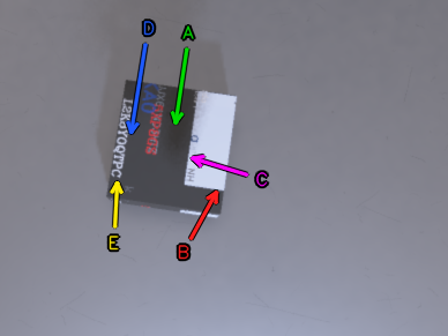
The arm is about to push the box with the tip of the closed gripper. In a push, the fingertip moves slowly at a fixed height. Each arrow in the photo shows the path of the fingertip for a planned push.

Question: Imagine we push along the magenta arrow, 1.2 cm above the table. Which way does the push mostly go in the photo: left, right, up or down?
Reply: left

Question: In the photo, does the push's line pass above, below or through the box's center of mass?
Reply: Through it

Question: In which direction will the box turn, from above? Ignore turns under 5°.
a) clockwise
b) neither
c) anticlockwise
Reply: b
